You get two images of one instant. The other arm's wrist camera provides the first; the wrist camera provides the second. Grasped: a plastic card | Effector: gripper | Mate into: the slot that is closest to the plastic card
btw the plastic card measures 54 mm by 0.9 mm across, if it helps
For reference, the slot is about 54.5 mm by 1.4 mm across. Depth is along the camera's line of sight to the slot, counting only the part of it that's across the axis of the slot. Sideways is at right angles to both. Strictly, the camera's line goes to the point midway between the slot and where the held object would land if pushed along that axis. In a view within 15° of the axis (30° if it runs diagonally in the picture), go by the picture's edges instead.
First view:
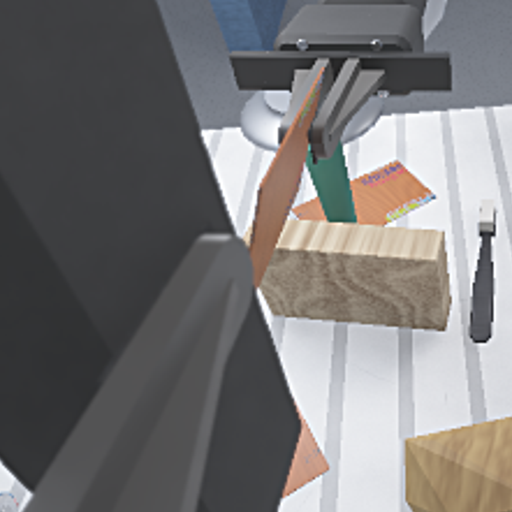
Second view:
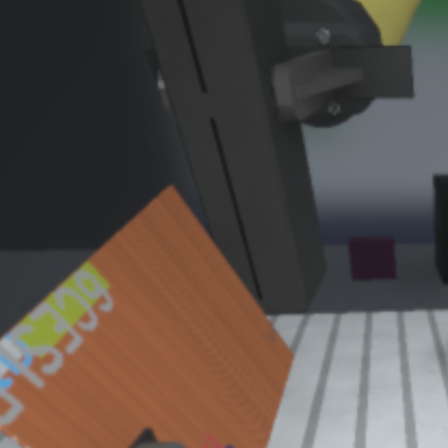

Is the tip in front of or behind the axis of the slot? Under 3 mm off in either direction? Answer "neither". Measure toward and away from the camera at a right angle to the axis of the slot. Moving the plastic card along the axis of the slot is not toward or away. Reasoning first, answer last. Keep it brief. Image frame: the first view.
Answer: The first view: tip at (246, 270), slot at (224, 336)
The second view: tip at (239, 280), slot at (238, 218)
Let g be the gap along the axis, d the offset away from the first view's camera, and s the offset to the right in the first view
s ≈ -2.1 mm
In the first view it looks 17.8 mm out along the axis: 0.79 g - 0.61 d - 0.01 s = 17.8
In the second view it looks 10.7 mm across the axis (down is positive): 1.0 d - 0.08 s = 10.7
Solving: g = 30.6 mm, d = 10.5 mm
So: behind
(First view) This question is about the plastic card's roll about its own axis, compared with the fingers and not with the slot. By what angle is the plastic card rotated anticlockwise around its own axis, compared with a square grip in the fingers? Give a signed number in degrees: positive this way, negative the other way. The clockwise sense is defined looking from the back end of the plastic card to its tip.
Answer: 20
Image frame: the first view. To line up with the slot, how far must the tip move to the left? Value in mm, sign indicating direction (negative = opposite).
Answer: -2.1
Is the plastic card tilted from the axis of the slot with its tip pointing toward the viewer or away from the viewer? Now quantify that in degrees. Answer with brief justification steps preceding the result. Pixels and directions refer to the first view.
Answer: Tip at (246, 270)
50 mm back along its center line: (289, 178)
If it were straight, that would be at (295, 172)
The difference has a component of 7.9 px away from the viewer
At about 2.4 px/mm, that's 7.9 / 2.4 = 3.3 mm
Its back end leans asin(3.3 / 50) = 4° that way, so its tip points toward the viewer
So: toward, 4°
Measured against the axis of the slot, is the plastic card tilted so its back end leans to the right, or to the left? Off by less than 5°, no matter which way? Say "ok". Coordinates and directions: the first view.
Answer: ok
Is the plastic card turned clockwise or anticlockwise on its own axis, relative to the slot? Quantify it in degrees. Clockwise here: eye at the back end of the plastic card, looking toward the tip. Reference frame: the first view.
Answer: anticlockwise, 20°
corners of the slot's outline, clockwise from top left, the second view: (210, 122), (215, 122), (262, 297), (258, 297)
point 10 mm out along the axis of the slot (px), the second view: (228, 228)
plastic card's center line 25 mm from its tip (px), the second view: (214, 325)
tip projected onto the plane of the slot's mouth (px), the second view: (268, 243)
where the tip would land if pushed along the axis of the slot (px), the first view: (201, 360)
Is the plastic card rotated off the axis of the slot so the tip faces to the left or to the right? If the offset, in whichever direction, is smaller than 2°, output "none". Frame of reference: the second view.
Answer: left
